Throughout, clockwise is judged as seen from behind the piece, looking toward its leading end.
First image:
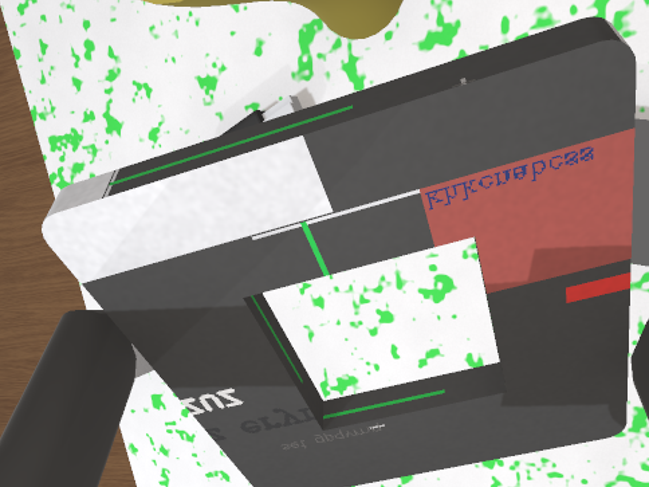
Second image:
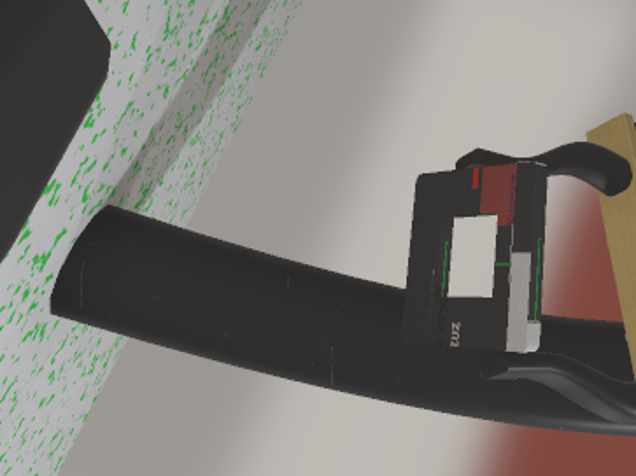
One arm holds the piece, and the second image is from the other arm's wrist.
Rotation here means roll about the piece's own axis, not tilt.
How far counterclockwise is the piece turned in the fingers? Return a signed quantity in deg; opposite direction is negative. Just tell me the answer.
17
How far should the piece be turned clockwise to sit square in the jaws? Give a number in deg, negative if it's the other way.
17
